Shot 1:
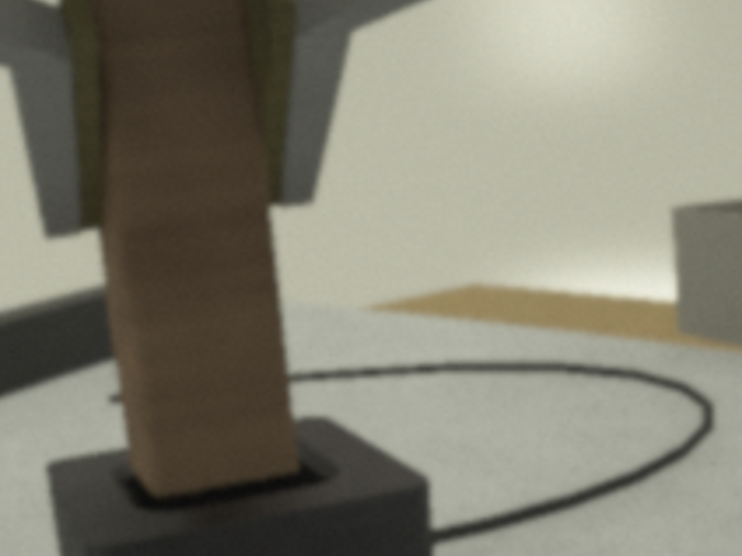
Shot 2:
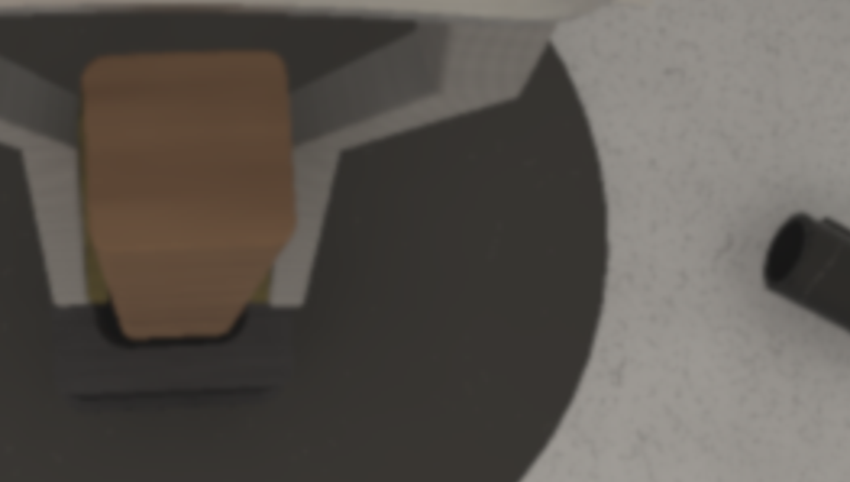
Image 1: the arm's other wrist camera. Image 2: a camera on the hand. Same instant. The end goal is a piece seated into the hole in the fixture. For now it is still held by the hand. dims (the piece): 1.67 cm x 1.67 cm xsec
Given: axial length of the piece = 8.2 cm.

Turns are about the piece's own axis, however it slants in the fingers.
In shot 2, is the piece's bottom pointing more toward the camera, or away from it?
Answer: away
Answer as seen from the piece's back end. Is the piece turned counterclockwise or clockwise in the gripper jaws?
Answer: counterclockwise
